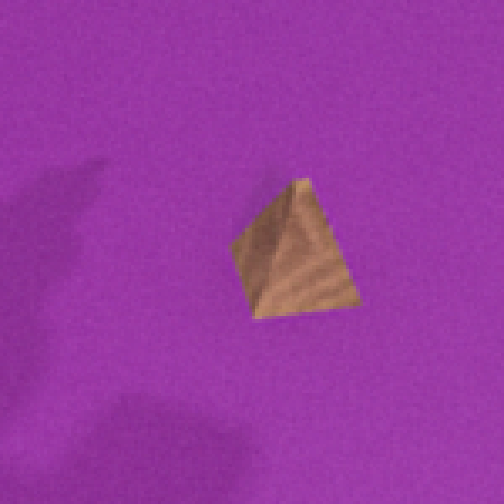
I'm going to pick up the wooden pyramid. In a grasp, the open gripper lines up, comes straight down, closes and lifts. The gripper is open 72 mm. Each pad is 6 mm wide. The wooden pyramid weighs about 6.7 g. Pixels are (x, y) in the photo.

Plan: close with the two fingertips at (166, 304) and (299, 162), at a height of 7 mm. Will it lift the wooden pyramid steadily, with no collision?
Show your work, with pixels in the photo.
Way in: clear.
The fingers overlap it by 2 mm from their tips.
They meet a corner or a slope.
That's too steep for friction to hold.
Answer: No
